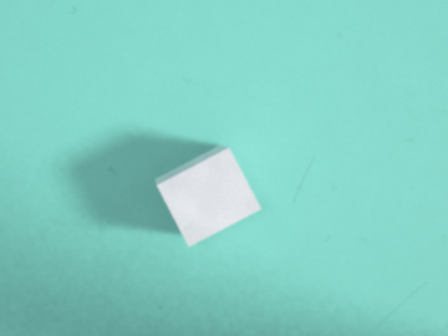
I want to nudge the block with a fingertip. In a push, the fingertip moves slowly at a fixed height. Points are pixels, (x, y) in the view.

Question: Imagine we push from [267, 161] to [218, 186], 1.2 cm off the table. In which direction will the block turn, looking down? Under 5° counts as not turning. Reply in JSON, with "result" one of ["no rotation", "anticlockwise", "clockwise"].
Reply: {"result": "no rotation"}

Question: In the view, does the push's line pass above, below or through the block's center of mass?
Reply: Through it

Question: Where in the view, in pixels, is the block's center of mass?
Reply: [205, 193]

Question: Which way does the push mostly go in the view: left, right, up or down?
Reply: left
